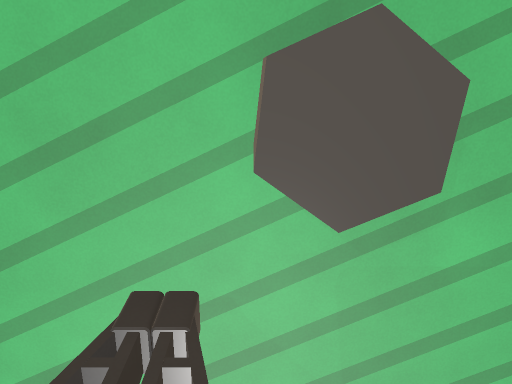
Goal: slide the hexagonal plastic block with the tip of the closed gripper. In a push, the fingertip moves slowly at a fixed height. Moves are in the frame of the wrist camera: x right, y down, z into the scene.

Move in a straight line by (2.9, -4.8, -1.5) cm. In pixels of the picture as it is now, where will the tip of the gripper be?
(268, 142)

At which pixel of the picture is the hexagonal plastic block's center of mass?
(342, 118)

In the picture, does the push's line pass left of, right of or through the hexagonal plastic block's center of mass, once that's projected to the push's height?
Left of it

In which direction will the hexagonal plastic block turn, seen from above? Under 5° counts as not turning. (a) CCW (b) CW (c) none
b

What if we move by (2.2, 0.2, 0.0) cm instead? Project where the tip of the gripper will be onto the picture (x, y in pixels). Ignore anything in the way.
(242, 317)

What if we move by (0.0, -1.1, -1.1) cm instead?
(158, 281)

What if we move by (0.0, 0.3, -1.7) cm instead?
(150, 342)
